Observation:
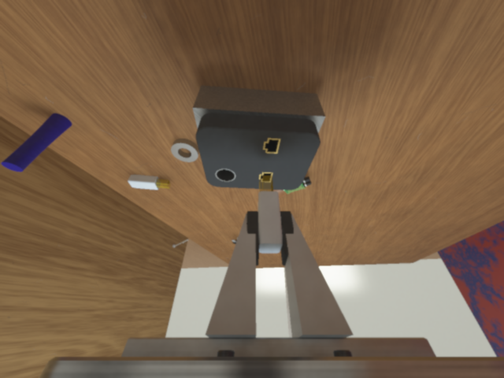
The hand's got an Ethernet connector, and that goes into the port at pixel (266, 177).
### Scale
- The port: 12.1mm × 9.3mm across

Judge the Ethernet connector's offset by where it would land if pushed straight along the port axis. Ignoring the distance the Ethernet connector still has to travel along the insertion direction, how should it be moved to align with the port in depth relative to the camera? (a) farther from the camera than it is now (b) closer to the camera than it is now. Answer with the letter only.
a

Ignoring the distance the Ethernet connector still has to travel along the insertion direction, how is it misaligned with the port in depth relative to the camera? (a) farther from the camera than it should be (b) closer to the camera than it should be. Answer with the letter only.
b
